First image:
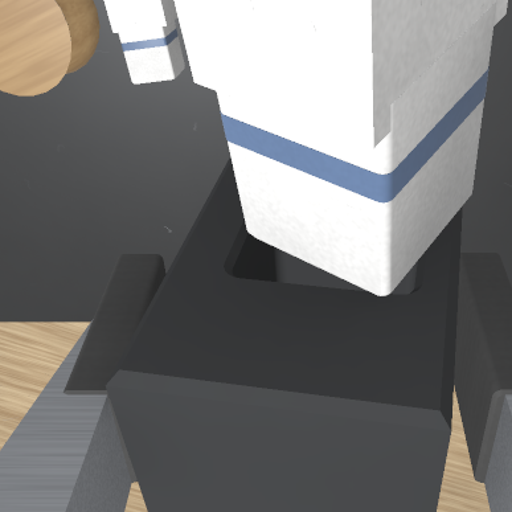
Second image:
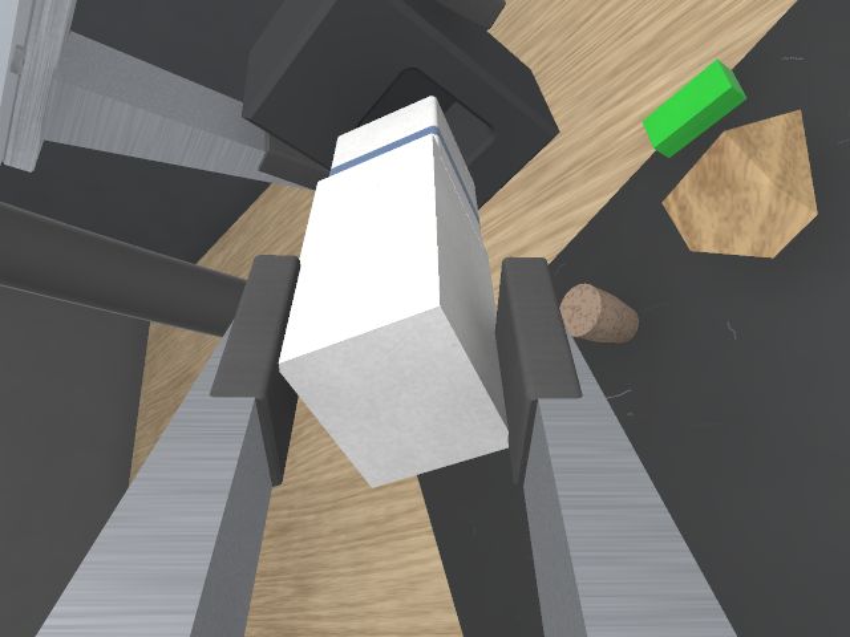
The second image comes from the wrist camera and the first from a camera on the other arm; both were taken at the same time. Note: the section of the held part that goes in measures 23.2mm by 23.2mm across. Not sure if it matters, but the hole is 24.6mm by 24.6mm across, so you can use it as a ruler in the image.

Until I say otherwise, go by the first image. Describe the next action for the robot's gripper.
Swing the held part's tail end 3° to the right and 9° further from the camera, pivoting on its tip. Twist it 26° anticlockwise, as seen from its tail end. Move the held part 3.7 mm to the left and 0.6 mm further from the camera. Then slide it straight in.
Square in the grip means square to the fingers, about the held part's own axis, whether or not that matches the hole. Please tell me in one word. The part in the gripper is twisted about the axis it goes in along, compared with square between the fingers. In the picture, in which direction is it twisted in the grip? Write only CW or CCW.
CCW
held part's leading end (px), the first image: [360, 216]
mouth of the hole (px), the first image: [334, 227]
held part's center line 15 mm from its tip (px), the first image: [356, 125]
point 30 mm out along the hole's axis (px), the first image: [334, 7]
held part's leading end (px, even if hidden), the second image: [407, 160]
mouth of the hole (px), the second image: [417, 143]
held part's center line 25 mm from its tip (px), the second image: [406, 218]
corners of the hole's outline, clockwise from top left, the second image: [410, 68], [495, 133], [423, 206], [338, 153]
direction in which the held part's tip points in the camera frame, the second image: [-0.02, -0.63, 0.78]
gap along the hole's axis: 2.4 mm
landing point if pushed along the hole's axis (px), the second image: [406, 154]
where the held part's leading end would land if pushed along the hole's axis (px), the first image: [359, 230]
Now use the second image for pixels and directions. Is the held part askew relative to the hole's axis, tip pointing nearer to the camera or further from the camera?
further
